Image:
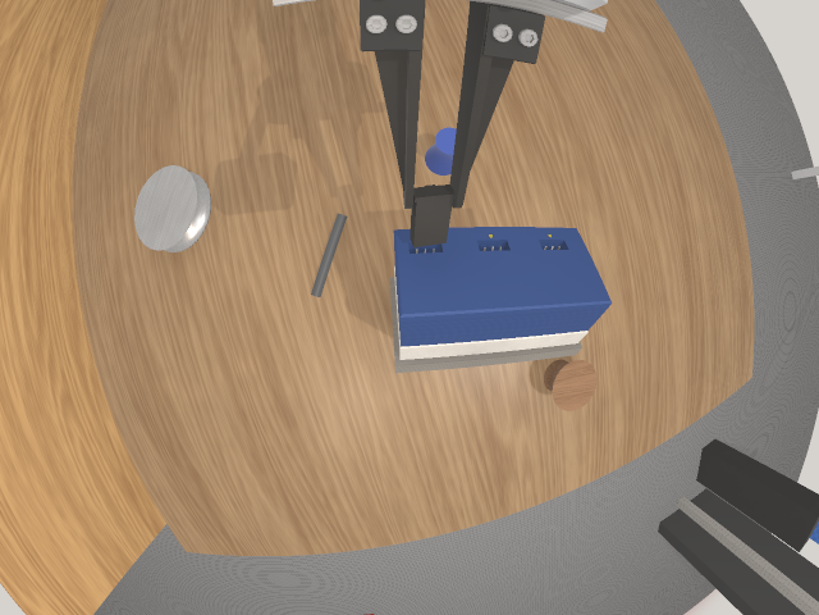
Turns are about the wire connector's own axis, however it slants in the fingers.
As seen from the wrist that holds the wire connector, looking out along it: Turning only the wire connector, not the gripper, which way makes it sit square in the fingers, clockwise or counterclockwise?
clockwise

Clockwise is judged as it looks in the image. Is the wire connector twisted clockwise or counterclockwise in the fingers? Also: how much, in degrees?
10° counterclockwise
